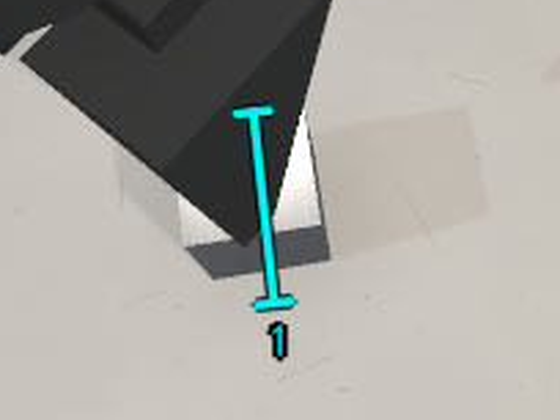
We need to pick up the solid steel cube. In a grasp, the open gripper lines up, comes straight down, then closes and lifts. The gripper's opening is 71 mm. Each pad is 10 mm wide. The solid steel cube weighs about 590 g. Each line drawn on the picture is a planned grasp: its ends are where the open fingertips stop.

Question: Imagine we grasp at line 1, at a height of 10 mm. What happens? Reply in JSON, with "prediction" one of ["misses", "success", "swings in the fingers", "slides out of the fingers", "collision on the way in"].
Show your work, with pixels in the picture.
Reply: Open fingertips: [253, 112] and [274, 303]
Way in: clear.
The fingers overlap it by 32 mm from their tips.
Width at the pads: 42 mm
Once gripped, the pads press on it head-on.
Weight: about 590 g
Center of mass: [255, 194], 1 mm horizontally from the middle of where it's gripped
The pads can hold that.
Answer: {"prediction": "success"}
